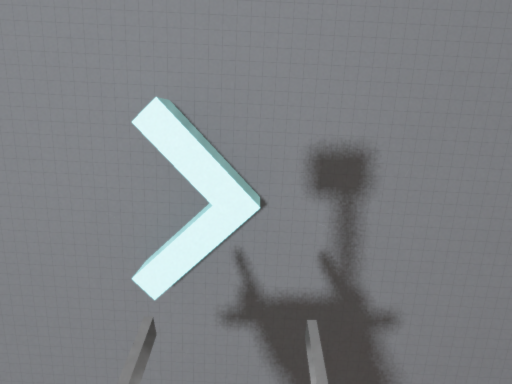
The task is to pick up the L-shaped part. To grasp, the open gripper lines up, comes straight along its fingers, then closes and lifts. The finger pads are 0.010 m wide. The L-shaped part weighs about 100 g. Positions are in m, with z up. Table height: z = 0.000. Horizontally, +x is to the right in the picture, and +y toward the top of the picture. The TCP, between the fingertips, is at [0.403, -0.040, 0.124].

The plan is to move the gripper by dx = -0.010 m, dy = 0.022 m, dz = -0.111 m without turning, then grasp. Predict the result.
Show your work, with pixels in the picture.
Open fingertips: [188, 199] and [270, 200]
Their height above the table: 0.013 m
Way in: clear.
The fingers overlap it by 0.018 m from their tips.
Width at the pads: 0.040 m
Once gripped, the pads press on it about 20° from head-on.
Weight: about 100 g
Center of mass: [195, 202]
The pads can hold that.
Answer: It's held firmly, and lifts cleanly.

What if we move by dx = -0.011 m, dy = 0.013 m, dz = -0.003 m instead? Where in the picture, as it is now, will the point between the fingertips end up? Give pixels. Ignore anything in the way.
[203, 290]

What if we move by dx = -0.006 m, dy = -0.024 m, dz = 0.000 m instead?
[216, 377]

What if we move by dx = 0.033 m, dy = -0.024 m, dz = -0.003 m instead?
[313, 373]

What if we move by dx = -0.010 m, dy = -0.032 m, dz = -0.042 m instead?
[220, 327]
